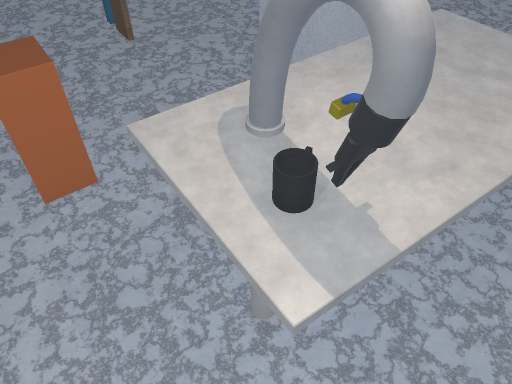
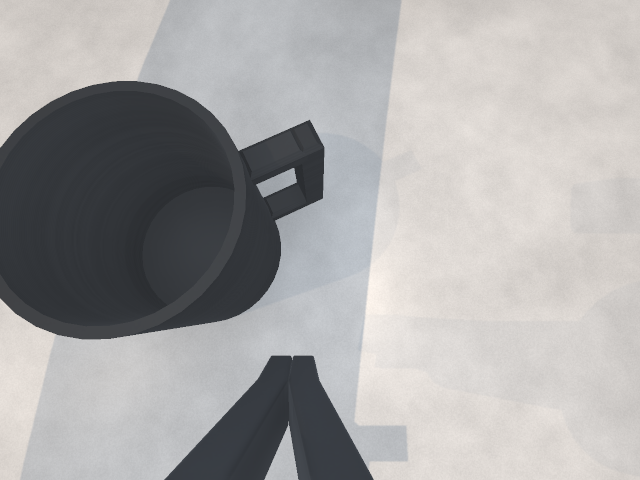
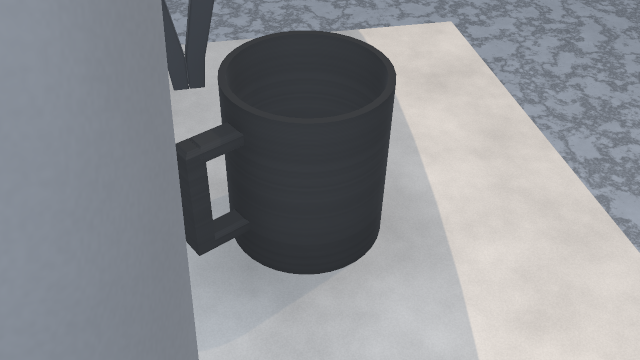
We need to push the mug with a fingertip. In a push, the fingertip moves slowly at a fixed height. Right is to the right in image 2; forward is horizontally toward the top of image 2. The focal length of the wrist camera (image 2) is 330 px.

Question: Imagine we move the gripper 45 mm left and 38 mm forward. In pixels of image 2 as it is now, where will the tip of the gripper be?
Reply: (177, 275)

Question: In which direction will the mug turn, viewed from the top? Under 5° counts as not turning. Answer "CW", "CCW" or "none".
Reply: CW
